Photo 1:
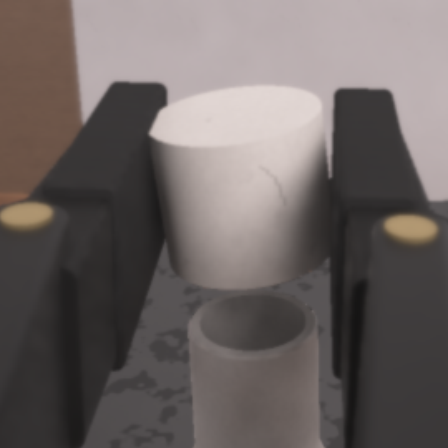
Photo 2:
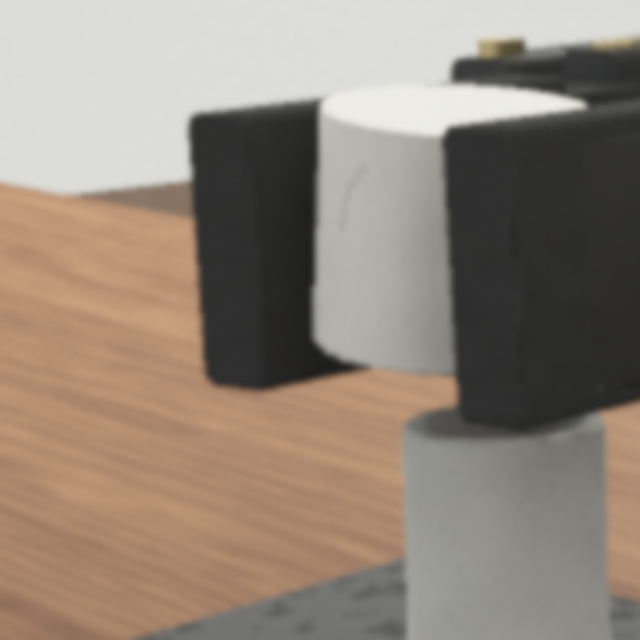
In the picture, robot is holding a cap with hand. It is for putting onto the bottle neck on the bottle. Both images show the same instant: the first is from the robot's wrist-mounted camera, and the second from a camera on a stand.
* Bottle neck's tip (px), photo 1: (253, 321)
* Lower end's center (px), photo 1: (253, 249)
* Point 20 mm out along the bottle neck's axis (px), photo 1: (247, 171)
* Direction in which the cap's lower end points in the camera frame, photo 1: [0.12, 0.95, 0.30]
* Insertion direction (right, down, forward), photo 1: [0.03, 0.95, 0.30]
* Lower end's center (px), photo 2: (453, 341)
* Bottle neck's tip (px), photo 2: (503, 420)
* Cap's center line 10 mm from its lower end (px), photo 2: (457, 215)
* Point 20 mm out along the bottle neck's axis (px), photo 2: (497, 171)
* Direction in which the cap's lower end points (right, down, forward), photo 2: [-0.06, 0.98, 0.21]
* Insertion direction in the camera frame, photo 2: [0.01, 0.99, 0.15]
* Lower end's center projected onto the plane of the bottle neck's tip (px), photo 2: (455, 432)
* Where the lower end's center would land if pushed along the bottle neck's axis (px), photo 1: (254, 299)
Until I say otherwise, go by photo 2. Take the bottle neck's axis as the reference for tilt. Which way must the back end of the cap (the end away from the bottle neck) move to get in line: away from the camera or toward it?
Away from the camera
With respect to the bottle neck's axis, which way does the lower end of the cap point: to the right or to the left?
Left
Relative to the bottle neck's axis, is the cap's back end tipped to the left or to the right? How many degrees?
4° right
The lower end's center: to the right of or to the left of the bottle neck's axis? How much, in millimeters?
3.8 mm left
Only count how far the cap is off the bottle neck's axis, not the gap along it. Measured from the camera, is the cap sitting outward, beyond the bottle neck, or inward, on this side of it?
Inward
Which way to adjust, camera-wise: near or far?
Far.
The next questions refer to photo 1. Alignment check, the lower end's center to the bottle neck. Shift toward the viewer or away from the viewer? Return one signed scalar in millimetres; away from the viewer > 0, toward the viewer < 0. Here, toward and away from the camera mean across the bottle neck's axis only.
-5.2
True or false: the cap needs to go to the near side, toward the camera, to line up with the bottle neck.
True
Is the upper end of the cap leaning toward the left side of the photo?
Yes
